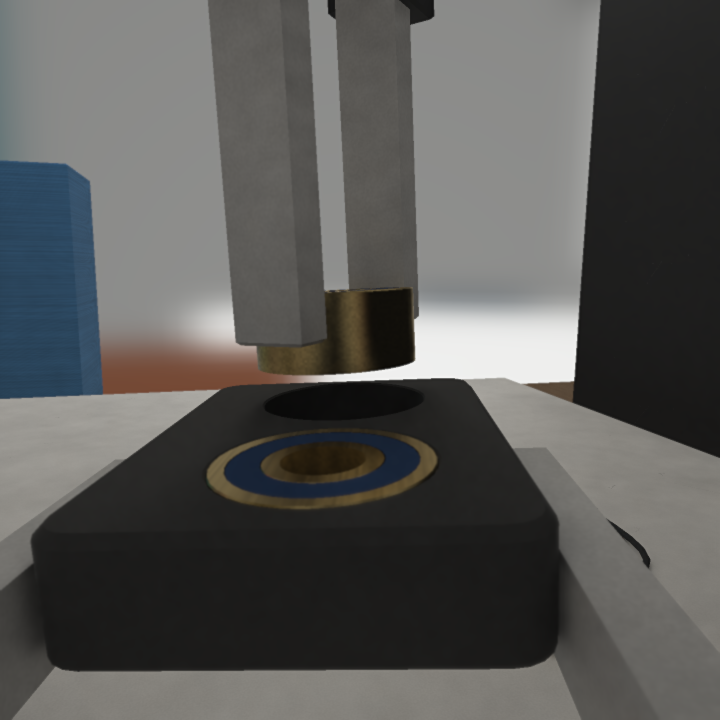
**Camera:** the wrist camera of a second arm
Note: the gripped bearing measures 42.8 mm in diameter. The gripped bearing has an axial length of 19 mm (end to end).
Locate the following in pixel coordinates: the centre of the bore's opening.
[344, 399]
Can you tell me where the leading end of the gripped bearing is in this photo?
[337, 362]
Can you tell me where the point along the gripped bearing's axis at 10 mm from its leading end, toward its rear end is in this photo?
[335, 325]
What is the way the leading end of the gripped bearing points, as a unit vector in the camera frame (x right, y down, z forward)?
[0.05, 0.99, 0.13]
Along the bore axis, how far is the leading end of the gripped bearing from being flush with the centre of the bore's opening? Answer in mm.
9.8 mm
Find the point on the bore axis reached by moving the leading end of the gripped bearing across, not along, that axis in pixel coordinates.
[342, 363]
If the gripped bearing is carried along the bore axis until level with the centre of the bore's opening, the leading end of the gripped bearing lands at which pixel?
[339, 397]
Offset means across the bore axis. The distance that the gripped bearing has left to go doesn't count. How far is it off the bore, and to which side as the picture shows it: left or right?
1.3 mm to the left
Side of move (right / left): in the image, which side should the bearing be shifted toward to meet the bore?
Right
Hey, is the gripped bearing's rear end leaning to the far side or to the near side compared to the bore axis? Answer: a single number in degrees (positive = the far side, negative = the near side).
1.5
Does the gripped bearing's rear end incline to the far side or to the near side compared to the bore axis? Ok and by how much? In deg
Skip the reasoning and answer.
Far side, 1.5 deg
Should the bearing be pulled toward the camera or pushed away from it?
pulled
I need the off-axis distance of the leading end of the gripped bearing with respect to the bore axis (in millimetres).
2.7 mm
